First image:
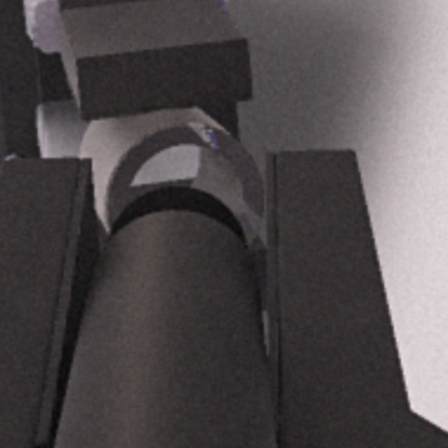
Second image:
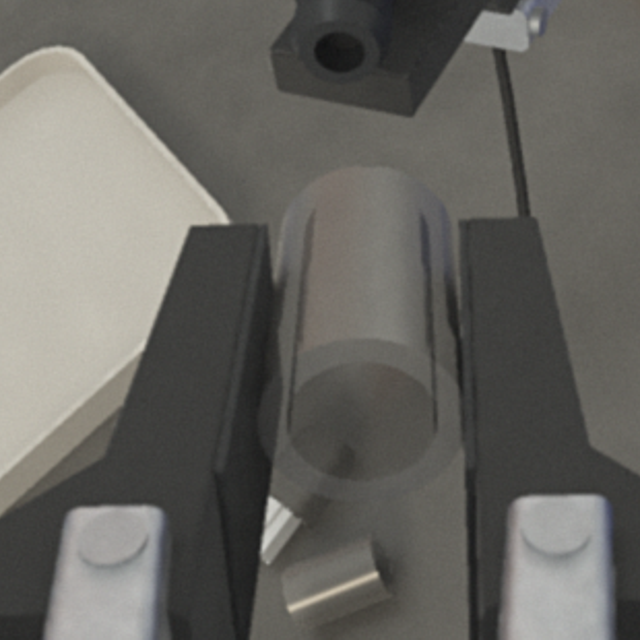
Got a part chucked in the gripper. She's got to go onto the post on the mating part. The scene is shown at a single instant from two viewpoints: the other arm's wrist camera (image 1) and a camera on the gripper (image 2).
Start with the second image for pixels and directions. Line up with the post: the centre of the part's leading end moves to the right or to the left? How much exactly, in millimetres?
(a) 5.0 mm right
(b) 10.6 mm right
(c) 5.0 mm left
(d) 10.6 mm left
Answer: c
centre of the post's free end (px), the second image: (339, 52)
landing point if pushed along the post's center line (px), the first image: (182, 301)
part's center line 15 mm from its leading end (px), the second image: (364, 331)
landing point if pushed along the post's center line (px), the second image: (382, 51)
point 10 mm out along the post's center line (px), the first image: (179, 213)
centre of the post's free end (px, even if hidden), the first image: (177, 245)
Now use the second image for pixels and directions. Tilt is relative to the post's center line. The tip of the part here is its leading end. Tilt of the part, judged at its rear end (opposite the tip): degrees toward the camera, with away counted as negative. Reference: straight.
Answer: 11°
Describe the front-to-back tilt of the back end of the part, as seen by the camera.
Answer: Leaning toward the camera
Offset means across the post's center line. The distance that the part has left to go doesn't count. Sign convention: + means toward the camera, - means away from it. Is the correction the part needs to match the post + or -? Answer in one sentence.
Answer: The correction is -.
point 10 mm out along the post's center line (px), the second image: (333, 105)
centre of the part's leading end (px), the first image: (185, 203)
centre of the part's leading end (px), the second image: (367, 238)
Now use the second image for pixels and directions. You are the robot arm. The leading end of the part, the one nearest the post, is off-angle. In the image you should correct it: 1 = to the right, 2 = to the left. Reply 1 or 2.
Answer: 1
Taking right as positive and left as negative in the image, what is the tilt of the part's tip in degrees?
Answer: -2°
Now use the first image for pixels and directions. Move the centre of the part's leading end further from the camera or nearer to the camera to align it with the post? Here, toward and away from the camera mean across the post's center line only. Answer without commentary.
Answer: nearer
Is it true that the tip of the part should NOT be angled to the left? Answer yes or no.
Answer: no
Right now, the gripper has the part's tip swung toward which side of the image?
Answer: Right
